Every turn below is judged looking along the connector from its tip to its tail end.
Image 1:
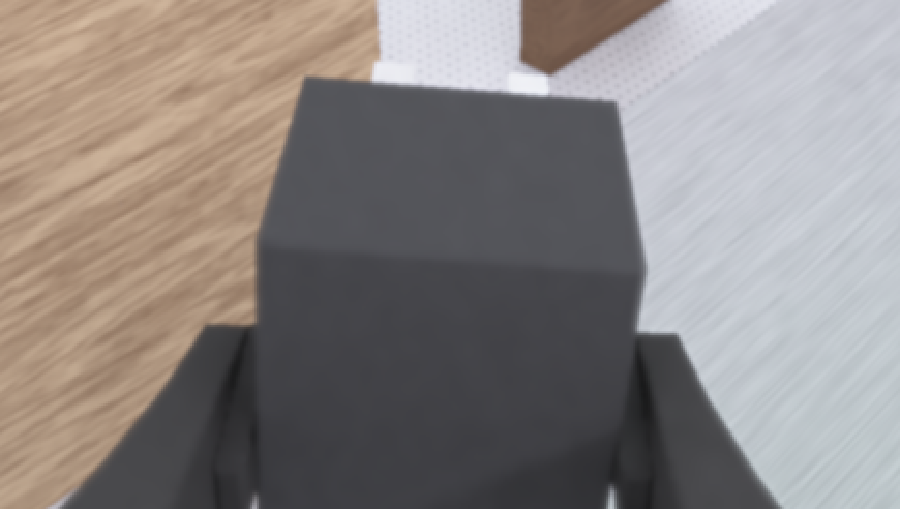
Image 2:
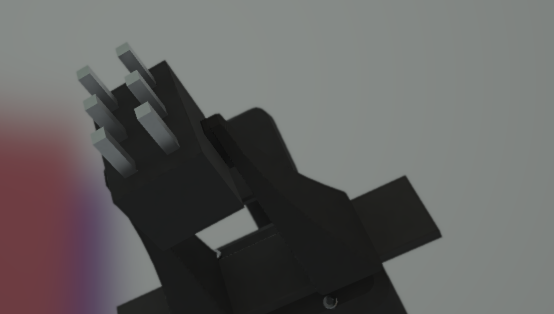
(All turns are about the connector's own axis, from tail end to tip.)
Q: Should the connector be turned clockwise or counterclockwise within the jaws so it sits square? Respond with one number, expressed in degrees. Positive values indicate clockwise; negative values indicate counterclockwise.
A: 3.6
